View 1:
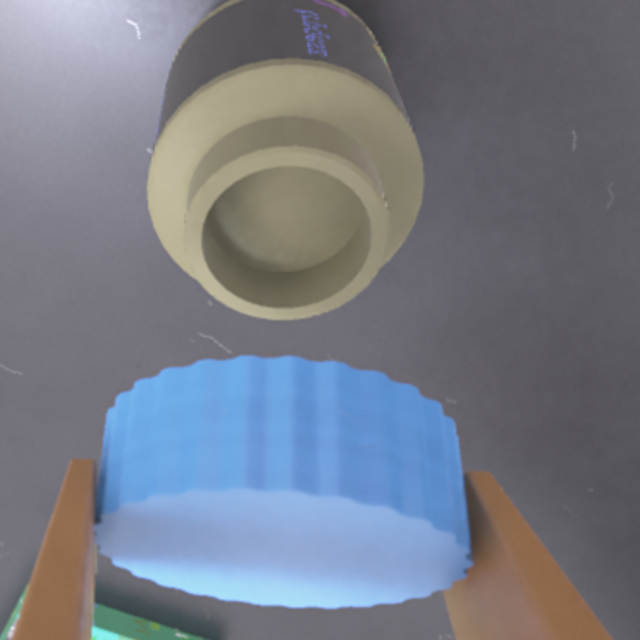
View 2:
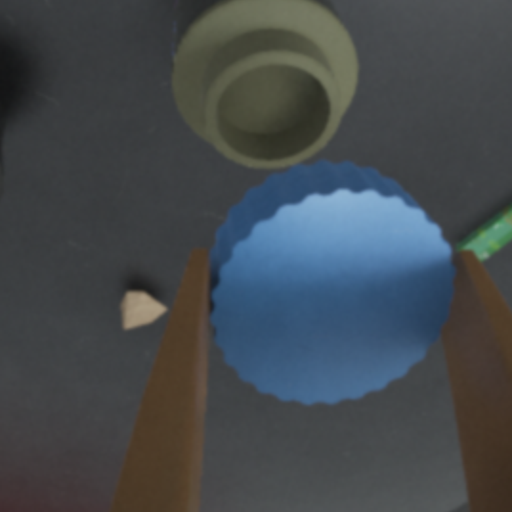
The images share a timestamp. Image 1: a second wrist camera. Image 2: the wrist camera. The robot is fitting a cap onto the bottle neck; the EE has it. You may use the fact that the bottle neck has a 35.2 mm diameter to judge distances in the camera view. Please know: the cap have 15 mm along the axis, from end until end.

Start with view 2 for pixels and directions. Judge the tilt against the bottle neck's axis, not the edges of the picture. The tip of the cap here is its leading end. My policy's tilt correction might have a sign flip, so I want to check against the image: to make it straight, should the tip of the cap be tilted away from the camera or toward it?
The tip should be tilted toward the camera.
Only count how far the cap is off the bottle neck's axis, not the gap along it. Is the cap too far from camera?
Yes
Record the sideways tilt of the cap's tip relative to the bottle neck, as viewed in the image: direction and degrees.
Left, 5°
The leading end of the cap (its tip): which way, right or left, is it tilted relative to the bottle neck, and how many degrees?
Left, 5°
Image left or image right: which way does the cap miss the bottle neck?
Image right
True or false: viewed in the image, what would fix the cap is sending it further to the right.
False
